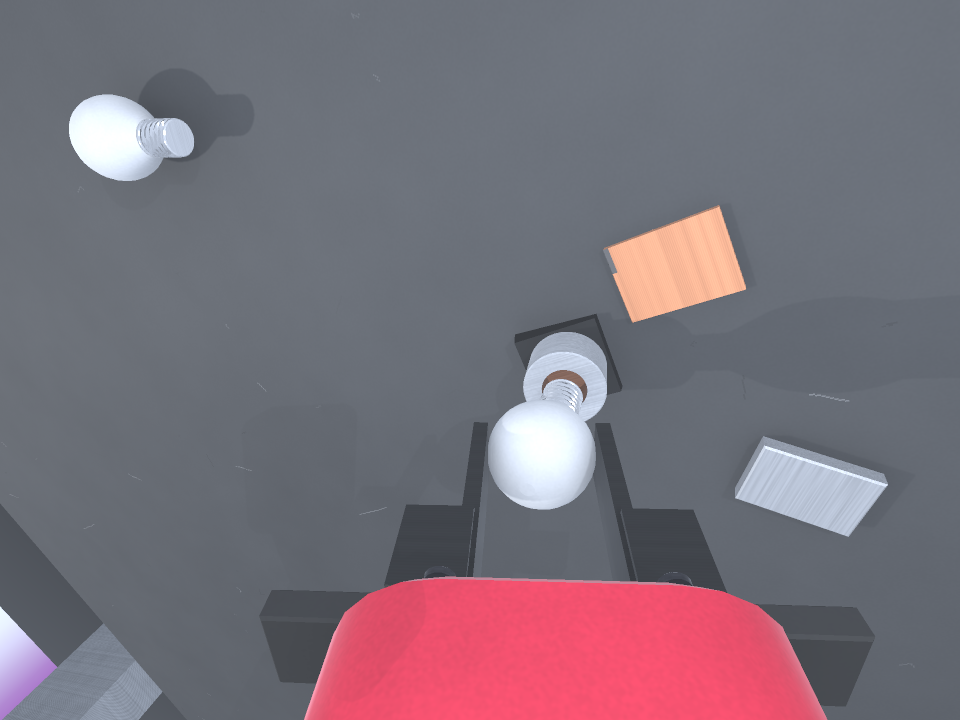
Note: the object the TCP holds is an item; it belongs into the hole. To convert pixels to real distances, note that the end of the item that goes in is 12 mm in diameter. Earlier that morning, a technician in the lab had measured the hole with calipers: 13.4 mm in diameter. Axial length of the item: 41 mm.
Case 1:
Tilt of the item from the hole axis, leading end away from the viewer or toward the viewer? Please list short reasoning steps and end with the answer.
Leading end at [563, 395]
30 mm back along its center line: [538, 459]
If it were straight, that would be at [555, 455]
The difference has a component of 8.0 px away from the viewer
At about 3.31 px/mm, that's 8.0 / 3.31 = 2.4 mm
Its rear end leans asin(2.4 / 30) = 5° that way, so its leading end points toward the viewer
So: toward

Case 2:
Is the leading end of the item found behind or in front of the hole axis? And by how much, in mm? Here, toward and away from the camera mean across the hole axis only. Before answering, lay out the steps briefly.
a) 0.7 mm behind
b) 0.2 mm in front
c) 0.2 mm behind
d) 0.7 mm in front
Leading end at [563, 395], hole at [564, 390]
Gap along the axis ≈ 1.9 mm
Pushed straight in, it lands at [564, 392]
Its miss has a component of 2.1 px away from the viewer
Scale that way ≈ 2.95 px/mm
Offset = 2.1 / 2.95 = 0.7 mm
So: a

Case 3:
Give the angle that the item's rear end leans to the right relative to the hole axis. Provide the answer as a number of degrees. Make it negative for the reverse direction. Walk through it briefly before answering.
Leading end at [563, 395]
30 mm back along its center line: [538, 459]
If it were straight, that would be at [555, 455]
The difference has a component of 15.3 px to the left
At about 4.09 px/mm, that's 15.3 / 4.09 = 3.7 mm
Its rear end leans asin(3.7 / 30) = 7° that way, so its leading end points to the right
So: -7
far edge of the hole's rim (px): [561, 409]
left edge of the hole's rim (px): [541, 386]
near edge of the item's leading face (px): [565, 378]
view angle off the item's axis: 35 degrees
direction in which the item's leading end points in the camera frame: [0.33, -0.48, 0.81]
